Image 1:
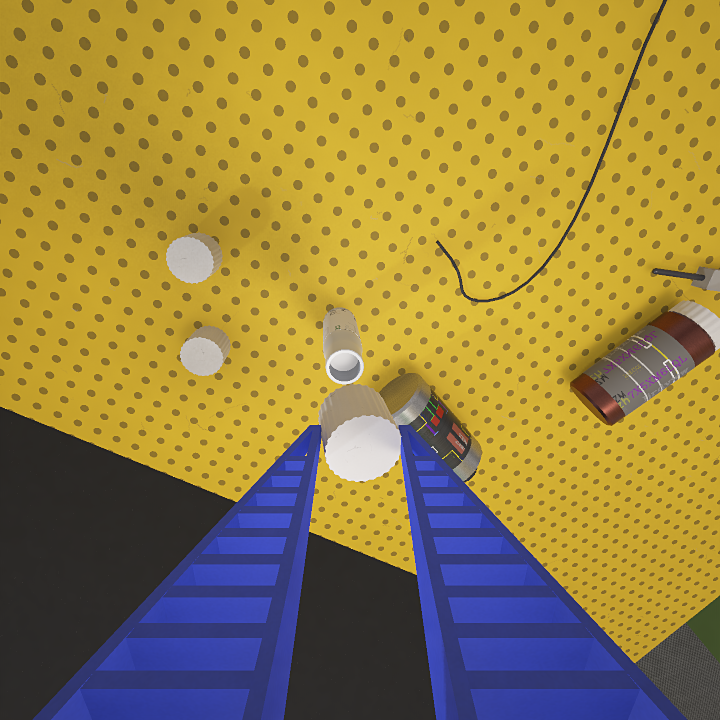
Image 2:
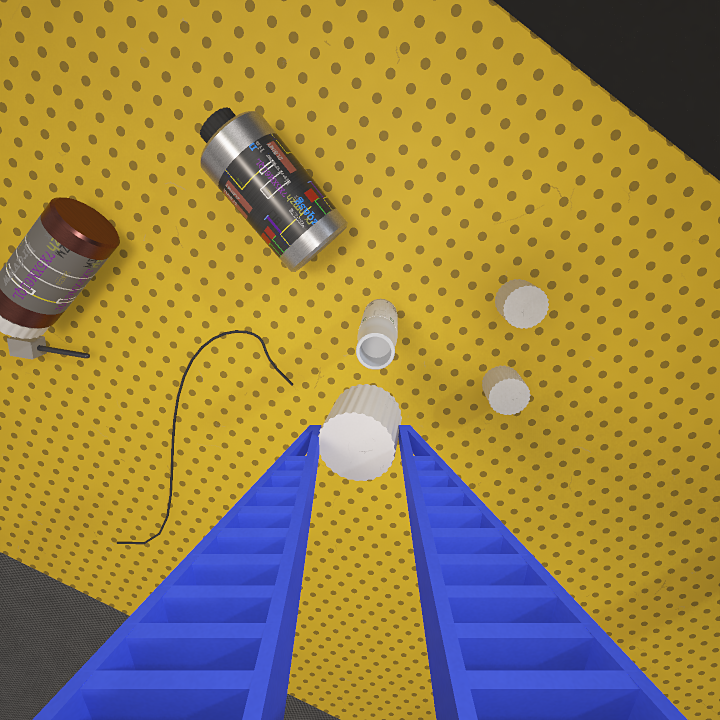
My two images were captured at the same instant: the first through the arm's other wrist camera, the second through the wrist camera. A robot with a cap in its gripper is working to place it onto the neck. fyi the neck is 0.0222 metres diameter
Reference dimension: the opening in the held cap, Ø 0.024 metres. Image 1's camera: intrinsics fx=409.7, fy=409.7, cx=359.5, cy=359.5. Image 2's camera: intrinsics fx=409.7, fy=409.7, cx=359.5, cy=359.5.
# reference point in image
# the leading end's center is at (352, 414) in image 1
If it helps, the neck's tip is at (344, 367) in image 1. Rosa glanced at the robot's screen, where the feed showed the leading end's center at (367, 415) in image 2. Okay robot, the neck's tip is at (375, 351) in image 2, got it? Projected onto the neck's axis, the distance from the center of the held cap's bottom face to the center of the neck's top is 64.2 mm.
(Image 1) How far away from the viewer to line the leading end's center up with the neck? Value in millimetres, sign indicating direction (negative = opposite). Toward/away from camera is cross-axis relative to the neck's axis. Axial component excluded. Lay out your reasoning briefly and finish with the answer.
Image 1: leading end at (352, 414), neck at (344, 367)
Image 2: leading end at (367, 415), neck at (375, 351)
Let g be the gap along the axis, d the offset away from image 1's camera, and s the offset to the right in image 1
s ≈ 0.9 mm
In image 1 it looks 20.5 mm out along the axis: 0.41 g + 0.91 d = 20.5
In image 2 it looks 27.5 mm out along the axis: 0.34 g - 0.92 d + 0.2 s = 27.5
Solving: g = 63.7 mm, d = -6.2 mm
=> 6.2
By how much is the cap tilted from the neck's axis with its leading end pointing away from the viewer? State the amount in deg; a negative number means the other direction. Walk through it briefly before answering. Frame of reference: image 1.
Leading end at (352, 414)
20 mm back along its center line: (361, 441)
If it were straight, that would be at (356, 441)
The difference has a component of 0.6 px away from the viewer
At about 2.19 px/mm, that's 0.6 / 2.19 = 0.3 mm
Its rear end leans asin(0.3 / 20) = 1° that way, so its leading end points toward the viewer
=> -1
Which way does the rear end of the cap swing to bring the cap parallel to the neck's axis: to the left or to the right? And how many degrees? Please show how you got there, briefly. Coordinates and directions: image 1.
Leading end at (352, 414)
20 mm back along its center line: (361, 441)
If it were straight, that would be at (356, 441)
The difference has a component of 5.4 px to the right
At about 2.61 px/mm, that's 5.4 / 2.61 = 2.1 mm
Its rear end leans asin(2.1 / 20) = 6° that way, so its leading end points to the left
=> left, 6°
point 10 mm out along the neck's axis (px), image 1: (345, 374)
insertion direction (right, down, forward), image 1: [-0.08, -0.39, 0.92]
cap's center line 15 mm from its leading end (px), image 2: (360, 433)
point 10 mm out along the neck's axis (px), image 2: (374, 357)
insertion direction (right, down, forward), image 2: [0.08, -0.35, 0.93]
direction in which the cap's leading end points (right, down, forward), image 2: [0.19, -0.34, 0.92]
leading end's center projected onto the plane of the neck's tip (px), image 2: (374, 361)
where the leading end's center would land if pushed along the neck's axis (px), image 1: (345, 357)
